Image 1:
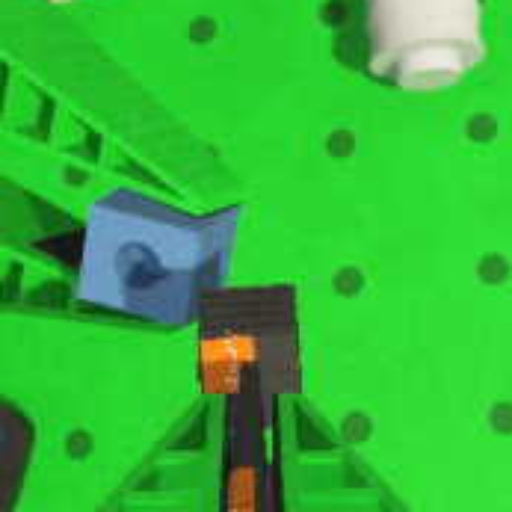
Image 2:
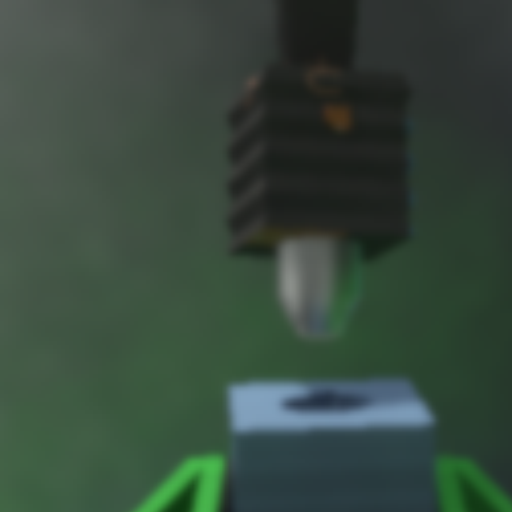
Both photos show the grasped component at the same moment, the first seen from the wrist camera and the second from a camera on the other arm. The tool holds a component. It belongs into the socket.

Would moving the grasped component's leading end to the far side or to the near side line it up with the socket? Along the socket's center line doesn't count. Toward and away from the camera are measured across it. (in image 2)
near side

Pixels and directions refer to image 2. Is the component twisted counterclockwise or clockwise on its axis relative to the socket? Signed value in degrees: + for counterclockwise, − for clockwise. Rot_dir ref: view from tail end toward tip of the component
13.5

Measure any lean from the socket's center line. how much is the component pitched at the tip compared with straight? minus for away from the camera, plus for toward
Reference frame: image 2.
+18.0°

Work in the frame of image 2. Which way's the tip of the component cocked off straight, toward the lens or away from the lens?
Toward

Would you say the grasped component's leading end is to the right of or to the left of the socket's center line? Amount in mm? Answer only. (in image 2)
left, 0.6 mm
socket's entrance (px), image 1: (137, 266)
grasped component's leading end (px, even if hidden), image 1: (251, 309)
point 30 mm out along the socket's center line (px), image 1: (63, 320)
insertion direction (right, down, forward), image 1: [0.27, -0.25, 0.93]
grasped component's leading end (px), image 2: (319, 336)
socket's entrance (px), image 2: (326, 403)
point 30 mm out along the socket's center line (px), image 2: (320, 85)
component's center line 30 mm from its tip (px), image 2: (316, 67)
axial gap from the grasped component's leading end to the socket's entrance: 2.7 mm
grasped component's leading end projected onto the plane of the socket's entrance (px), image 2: (320, 361)
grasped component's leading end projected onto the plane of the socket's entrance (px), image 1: (255, 304)

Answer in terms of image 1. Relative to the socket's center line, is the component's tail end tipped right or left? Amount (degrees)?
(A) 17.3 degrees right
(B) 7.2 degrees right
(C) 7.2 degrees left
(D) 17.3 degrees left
A
